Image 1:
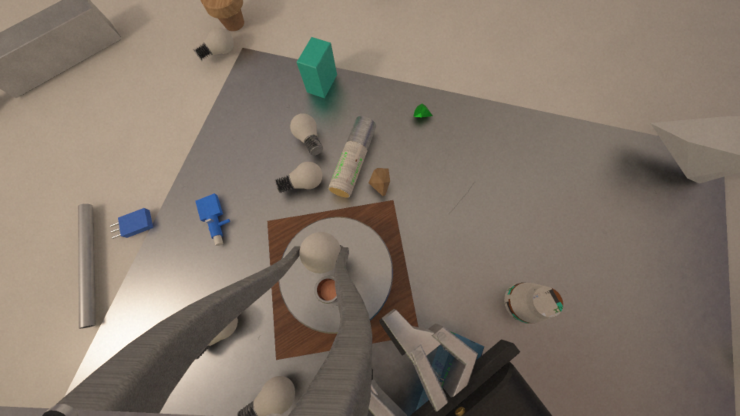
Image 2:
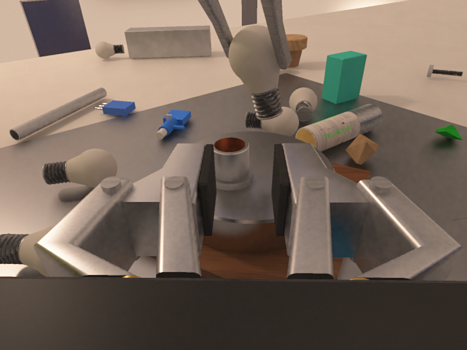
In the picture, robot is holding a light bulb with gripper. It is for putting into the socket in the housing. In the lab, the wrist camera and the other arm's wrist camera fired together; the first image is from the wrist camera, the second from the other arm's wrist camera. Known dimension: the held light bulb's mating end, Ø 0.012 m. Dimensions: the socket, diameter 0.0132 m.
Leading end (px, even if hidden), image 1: (337, 254)
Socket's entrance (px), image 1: (327, 289)
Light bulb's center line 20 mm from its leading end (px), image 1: (324, 252)
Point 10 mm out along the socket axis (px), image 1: (324, 288)
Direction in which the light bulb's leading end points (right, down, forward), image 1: [0.26, 0.18, 0.95]
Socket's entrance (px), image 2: (229, 144)
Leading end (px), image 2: (269, 114)
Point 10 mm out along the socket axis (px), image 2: (229, 122)
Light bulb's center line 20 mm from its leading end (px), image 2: (259, 68)
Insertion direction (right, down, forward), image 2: [0.02, 0.84, 0.55]
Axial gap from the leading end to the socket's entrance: 7.9 mm
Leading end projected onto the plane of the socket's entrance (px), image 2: (269, 131)
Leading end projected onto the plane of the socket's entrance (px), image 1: (339, 256)
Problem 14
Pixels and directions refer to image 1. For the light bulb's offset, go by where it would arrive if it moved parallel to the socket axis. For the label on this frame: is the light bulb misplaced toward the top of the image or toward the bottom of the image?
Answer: Top
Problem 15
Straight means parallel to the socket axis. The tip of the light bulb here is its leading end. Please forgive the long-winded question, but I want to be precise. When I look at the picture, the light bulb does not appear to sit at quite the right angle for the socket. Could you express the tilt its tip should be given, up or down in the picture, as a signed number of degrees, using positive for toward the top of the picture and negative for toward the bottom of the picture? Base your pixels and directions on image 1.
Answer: -7°
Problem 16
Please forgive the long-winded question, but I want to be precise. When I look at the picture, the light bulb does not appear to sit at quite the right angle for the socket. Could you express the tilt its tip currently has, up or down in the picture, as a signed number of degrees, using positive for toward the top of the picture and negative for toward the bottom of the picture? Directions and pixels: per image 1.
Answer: +7°
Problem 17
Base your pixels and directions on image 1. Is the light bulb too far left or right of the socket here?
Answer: right
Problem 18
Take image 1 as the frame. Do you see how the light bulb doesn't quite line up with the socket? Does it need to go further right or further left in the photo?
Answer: It needs to go further left.
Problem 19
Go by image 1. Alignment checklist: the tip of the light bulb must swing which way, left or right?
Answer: left
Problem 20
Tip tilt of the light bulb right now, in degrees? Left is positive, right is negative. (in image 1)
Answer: -13°
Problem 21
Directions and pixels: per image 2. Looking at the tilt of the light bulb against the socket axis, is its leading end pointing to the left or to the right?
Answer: Right
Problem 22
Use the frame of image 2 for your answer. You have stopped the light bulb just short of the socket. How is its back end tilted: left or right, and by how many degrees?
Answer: Left, 14°
